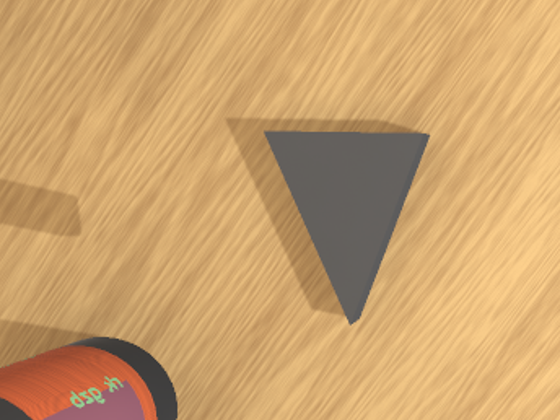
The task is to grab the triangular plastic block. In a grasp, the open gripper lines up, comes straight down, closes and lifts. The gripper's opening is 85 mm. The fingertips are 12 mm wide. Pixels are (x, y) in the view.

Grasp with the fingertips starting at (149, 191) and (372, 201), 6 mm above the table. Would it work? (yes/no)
no
